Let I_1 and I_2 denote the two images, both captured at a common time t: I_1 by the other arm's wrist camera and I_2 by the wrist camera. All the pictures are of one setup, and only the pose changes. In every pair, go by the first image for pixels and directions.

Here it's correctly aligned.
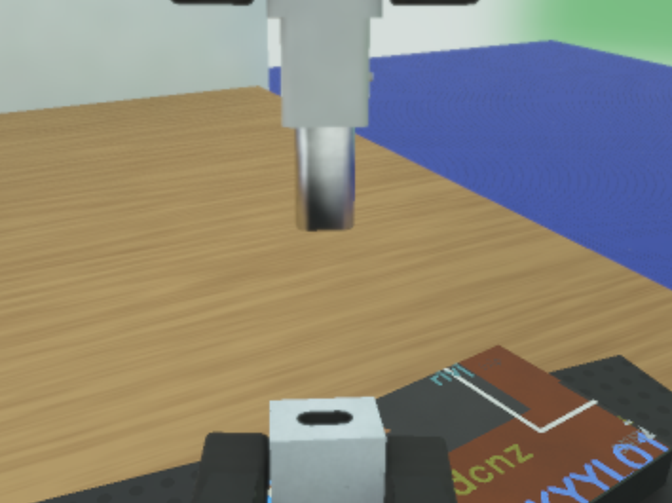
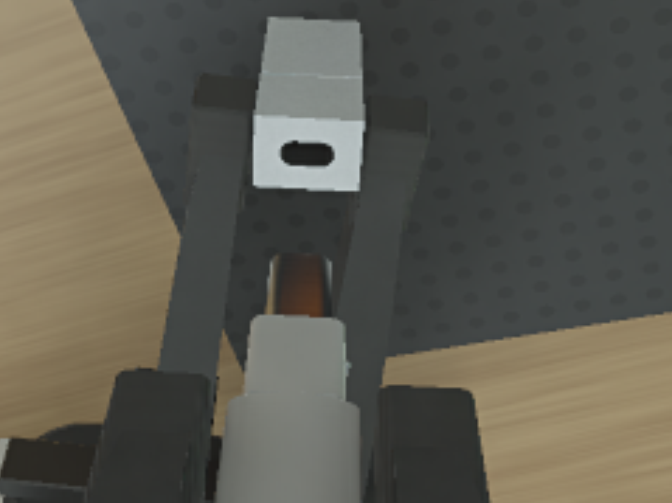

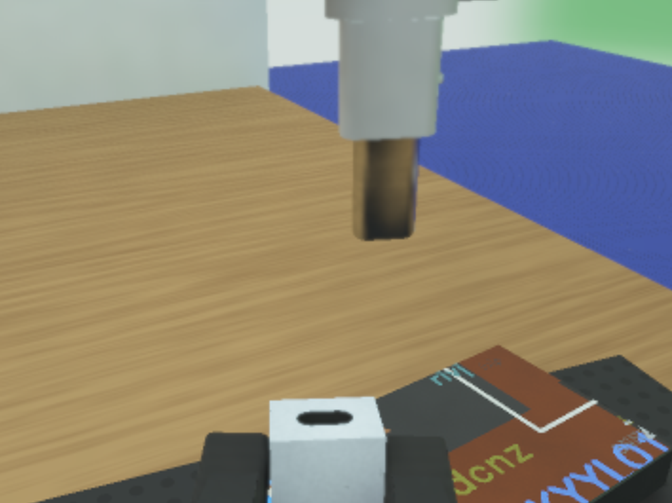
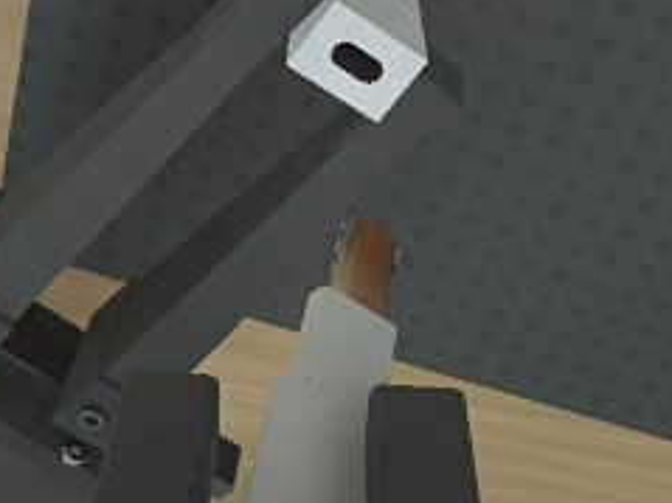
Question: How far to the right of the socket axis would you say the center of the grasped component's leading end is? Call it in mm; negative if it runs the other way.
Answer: 7.2
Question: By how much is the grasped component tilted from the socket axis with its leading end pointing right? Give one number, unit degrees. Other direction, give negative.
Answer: 0
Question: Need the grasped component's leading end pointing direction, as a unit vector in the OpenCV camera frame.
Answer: [0.01, 0.83, 0.56]

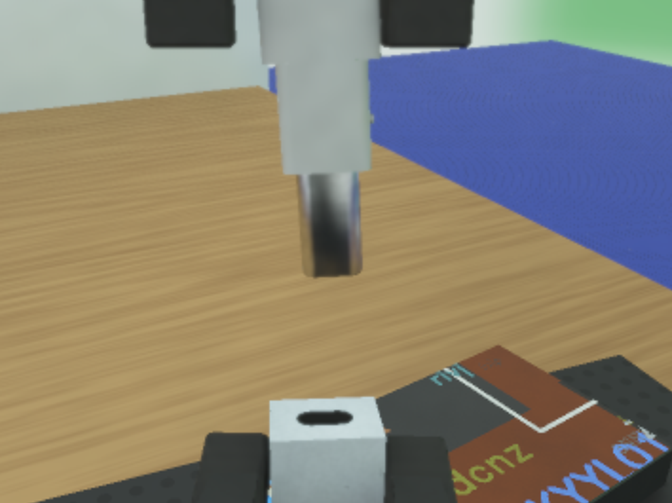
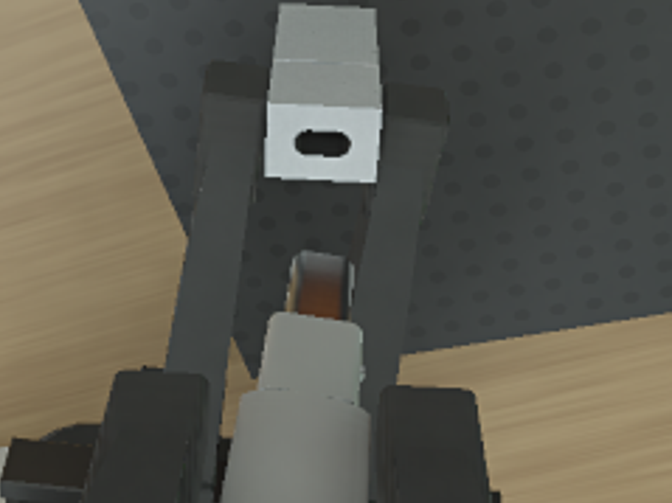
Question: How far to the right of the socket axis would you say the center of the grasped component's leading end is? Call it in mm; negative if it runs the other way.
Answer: 1.0
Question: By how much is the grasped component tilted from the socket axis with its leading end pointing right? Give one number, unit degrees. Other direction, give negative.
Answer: 3
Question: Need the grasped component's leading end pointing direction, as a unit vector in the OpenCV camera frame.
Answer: [0.05, 0.94, 0.34]

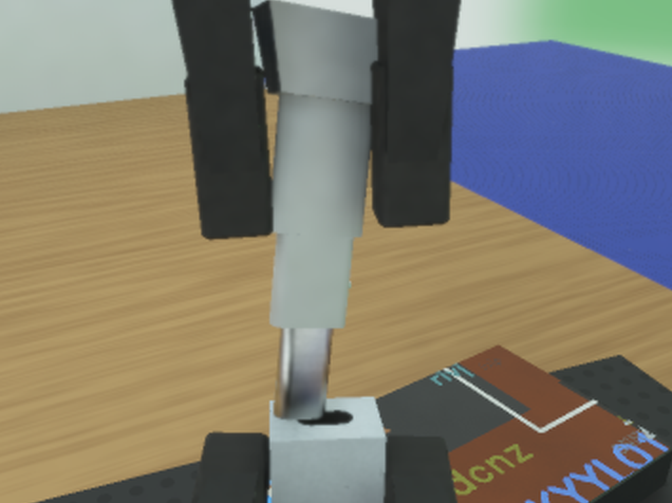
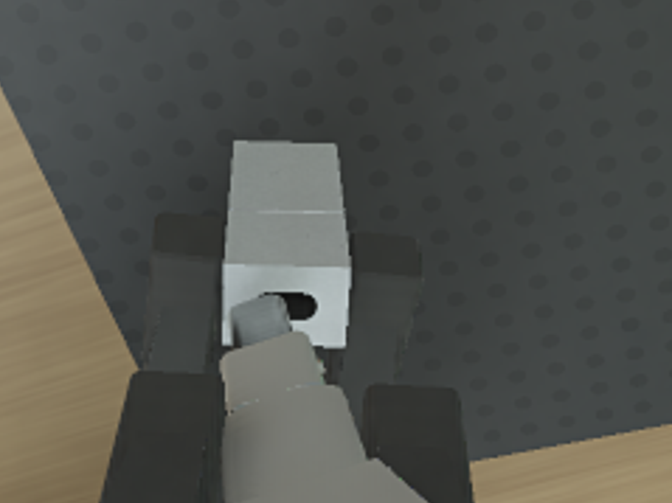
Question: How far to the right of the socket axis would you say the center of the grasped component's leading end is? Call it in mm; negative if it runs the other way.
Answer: -3.6
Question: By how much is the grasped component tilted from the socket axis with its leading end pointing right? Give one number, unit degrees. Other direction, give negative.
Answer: -6
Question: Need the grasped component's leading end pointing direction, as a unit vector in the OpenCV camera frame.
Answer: [-0.09, 0.98, 0.16]

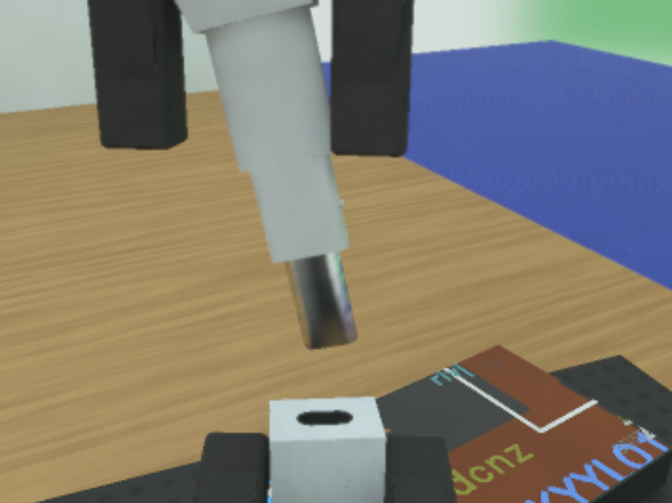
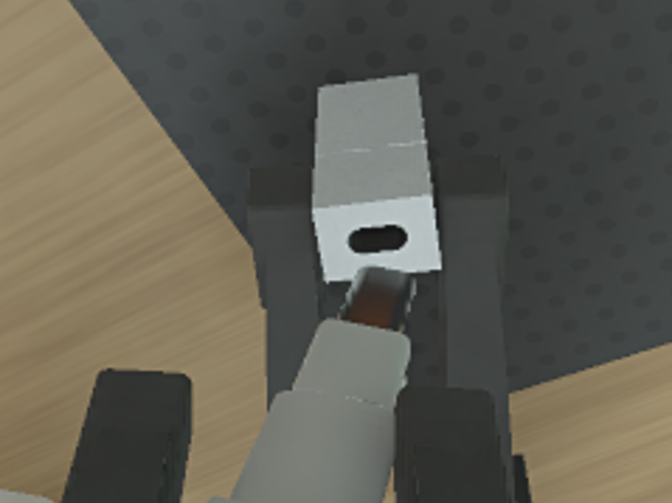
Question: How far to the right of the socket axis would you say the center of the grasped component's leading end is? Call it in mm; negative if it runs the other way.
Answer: 0.9
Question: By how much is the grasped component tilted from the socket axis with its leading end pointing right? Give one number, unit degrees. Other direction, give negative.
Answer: 13
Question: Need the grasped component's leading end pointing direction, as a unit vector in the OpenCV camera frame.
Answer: [0.22, 0.94, 0.26]
